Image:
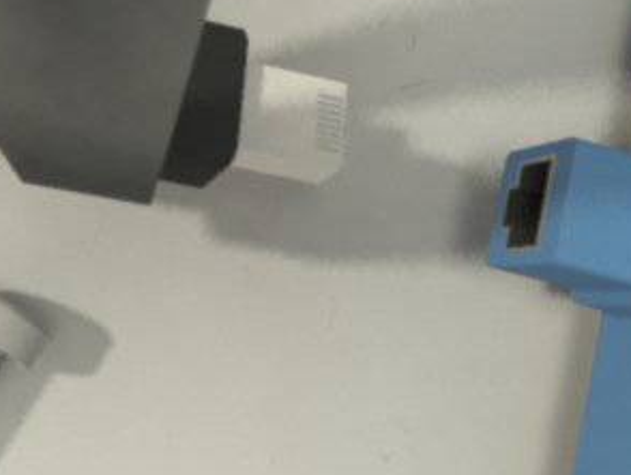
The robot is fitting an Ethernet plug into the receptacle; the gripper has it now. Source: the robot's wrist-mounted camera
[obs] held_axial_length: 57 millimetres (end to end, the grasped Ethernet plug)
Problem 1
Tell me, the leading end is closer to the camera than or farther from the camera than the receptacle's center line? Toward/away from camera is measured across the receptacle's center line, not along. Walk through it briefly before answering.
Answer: Leading end at [334, 135], receptacle at [529, 204]
Gap along the axis ≈ 32.2 mm
Pushed straight in, it lands at [547, 195]
Its miss has a component of 14.6 px closer to the camera
Scale that way ≈ 3.93 px/mm
Offset = 14.6 / 3.93 = 3.7 mm
So: Closer
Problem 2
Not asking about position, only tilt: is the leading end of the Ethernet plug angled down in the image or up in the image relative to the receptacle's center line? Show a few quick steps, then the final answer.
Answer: Leading end at [334, 135]
10 mm back along its center line: [262, 119]
If it were straight, that would be at [263, 114]
The difference has a component of 4.7 px down in the image
At about 7.92 px/mm, that's 4.7 / 7.92 = 0.6 mm
Its back end leans asin(0.6 / 10) = 3° that way, so its leading end points up in the image
So: Up
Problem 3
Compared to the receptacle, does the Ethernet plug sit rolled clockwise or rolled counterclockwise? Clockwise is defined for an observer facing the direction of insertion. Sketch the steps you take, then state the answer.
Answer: Across its leading end, its midline runs from [331, 177] to [337, 93]
Matched to the receptacle, that would run from [327, 178] to [340, 91]
So it's rolled about 10° counterclockwise
So: Counterclockwise
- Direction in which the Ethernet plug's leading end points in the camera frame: [0.96, 0.17, 0.24]
